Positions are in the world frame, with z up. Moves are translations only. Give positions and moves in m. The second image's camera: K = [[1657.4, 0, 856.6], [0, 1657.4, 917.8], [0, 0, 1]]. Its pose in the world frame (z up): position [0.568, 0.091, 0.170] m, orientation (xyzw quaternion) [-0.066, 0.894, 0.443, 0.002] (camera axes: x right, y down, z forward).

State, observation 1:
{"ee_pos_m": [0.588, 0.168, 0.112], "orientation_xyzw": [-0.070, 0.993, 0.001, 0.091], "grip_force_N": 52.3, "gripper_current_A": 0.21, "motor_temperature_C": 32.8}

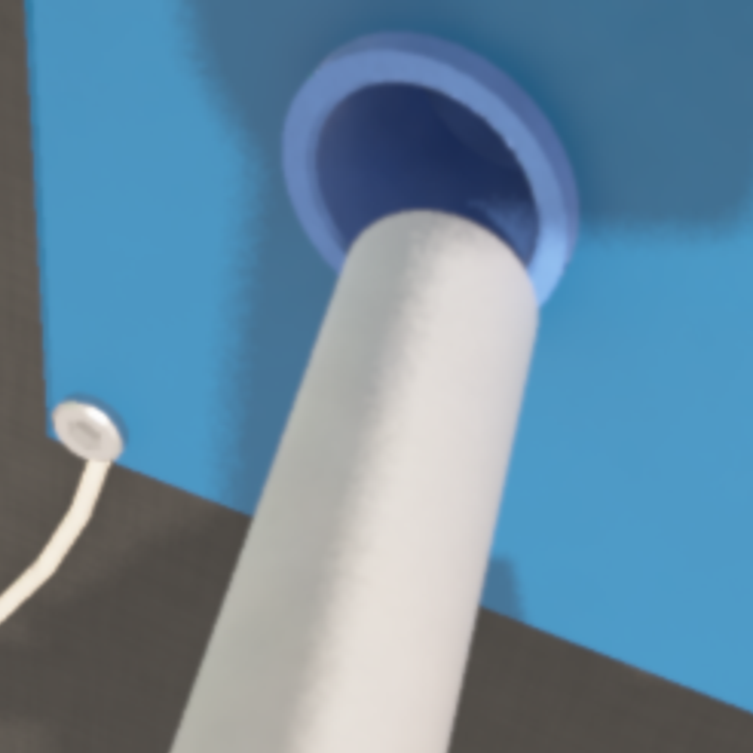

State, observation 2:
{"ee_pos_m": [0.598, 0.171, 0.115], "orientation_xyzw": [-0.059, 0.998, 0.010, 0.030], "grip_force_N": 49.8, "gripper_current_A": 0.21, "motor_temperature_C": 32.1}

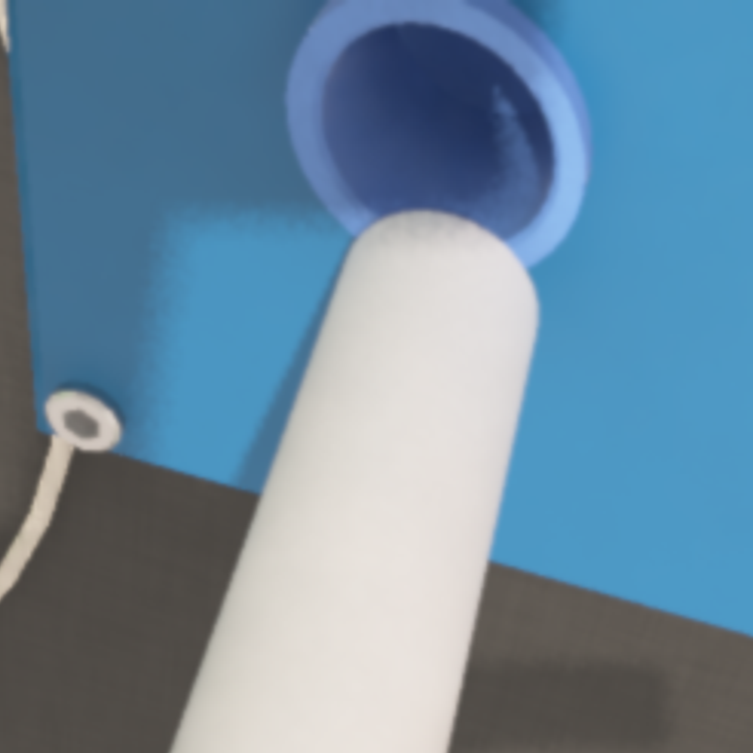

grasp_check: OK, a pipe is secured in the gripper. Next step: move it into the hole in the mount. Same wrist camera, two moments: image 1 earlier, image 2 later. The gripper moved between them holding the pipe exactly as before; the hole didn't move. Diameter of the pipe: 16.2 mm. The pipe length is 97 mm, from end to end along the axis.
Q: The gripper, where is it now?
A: [0.598, 0.171, 0.115]

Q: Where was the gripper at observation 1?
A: [0.588, 0.168, 0.112]
